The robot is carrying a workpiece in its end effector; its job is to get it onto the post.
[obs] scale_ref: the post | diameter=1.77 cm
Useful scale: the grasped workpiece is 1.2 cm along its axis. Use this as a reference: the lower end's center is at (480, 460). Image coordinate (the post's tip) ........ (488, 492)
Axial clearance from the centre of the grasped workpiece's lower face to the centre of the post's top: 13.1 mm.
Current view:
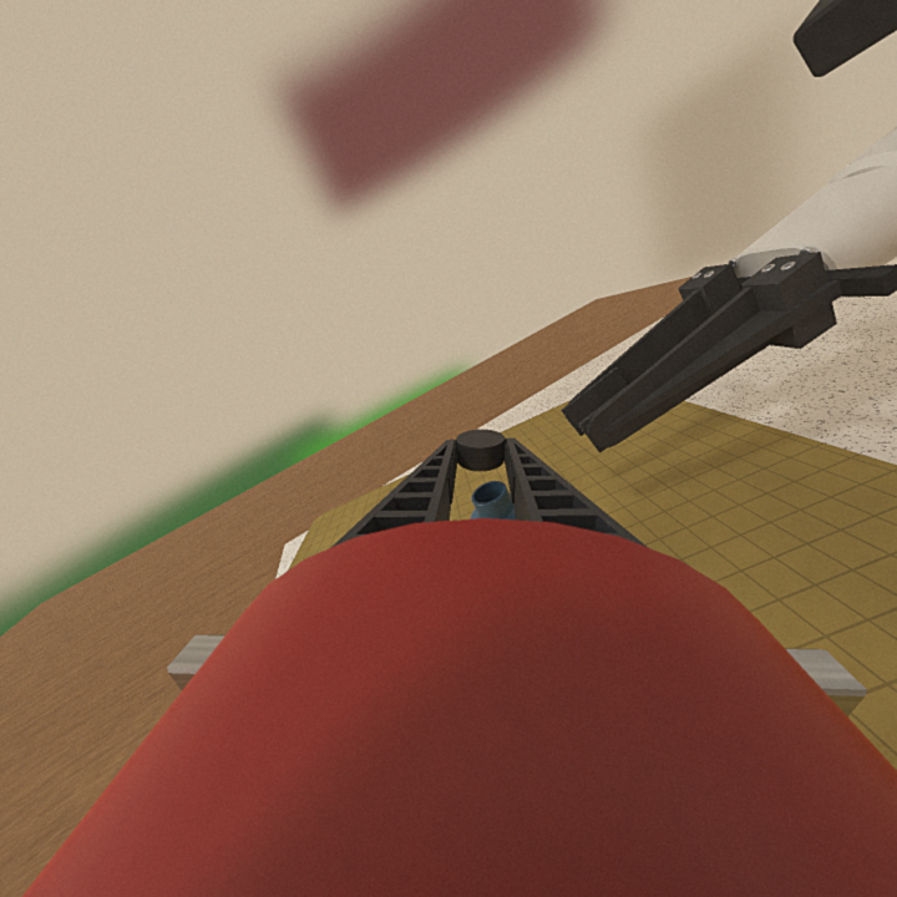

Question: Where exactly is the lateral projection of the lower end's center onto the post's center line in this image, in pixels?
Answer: (477, 469)

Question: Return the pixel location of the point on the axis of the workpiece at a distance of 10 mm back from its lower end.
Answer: (480, 441)

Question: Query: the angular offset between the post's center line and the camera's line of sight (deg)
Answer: 56°

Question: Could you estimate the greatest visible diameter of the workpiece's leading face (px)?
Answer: 47 px

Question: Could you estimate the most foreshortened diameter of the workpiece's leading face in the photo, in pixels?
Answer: 21 px

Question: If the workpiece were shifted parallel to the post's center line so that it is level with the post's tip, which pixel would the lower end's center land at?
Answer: (490, 482)

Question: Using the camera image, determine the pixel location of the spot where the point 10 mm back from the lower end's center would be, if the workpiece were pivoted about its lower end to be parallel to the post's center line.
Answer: (472, 443)

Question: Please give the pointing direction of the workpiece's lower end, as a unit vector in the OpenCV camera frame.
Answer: [0.05, 0.91, 0.40]

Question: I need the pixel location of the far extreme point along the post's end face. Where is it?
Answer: (484, 482)

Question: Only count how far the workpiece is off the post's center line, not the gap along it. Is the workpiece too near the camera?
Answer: No

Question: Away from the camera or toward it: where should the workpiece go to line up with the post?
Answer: Toward it
